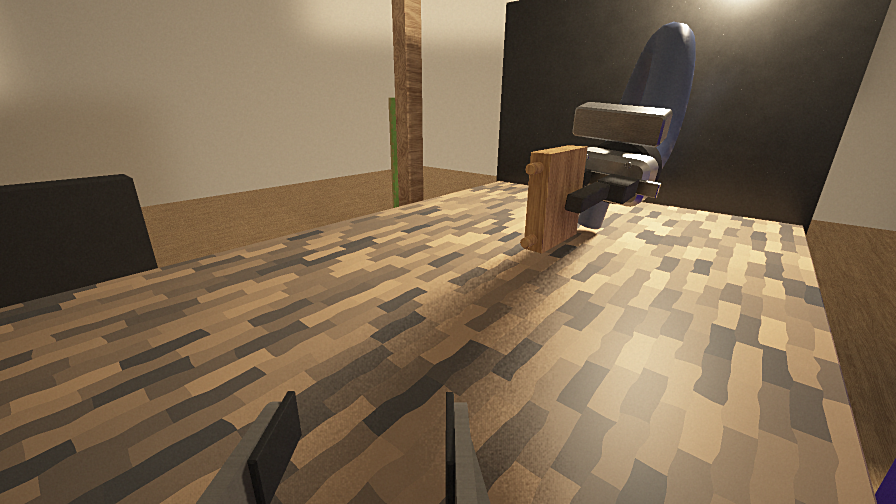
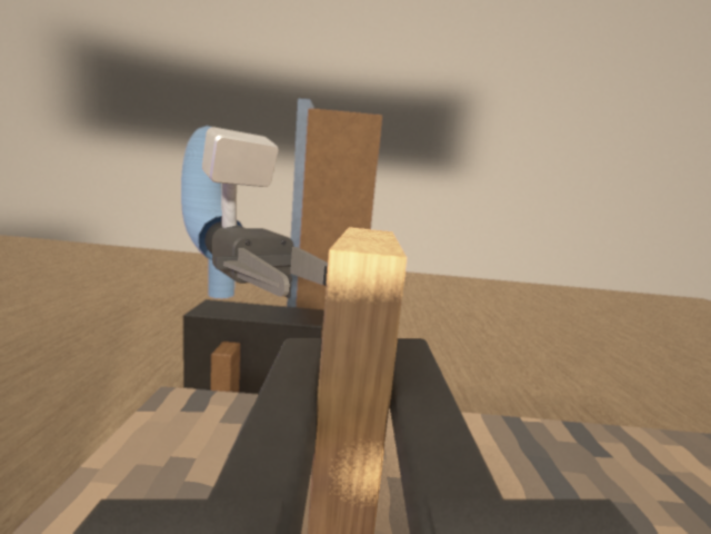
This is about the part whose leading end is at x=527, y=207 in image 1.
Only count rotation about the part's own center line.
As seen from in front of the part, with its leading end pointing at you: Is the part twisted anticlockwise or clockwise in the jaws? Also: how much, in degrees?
Anticlockwise, 5°
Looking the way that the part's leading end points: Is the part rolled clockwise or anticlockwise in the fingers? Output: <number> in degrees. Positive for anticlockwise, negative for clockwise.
-5
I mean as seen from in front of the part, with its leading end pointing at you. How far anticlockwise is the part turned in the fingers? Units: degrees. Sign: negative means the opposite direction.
5
